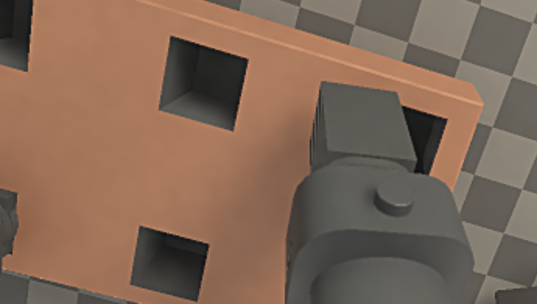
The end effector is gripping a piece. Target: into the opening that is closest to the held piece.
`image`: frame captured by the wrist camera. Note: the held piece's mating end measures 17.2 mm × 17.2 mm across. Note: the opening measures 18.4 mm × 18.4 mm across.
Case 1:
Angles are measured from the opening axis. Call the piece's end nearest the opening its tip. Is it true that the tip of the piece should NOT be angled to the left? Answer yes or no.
yes

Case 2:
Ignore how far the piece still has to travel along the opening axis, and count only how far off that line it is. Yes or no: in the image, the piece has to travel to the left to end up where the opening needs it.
No

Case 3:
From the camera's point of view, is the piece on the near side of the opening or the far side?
The near side.

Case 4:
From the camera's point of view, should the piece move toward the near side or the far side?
Toward the far side.

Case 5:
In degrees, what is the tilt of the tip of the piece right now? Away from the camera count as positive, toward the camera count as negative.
-17°

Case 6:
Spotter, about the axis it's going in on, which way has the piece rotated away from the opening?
Counterclockwise

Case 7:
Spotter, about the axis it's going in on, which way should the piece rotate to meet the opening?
Clockwise

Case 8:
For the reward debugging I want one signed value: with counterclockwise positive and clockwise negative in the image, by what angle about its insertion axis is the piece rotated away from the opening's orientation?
4°
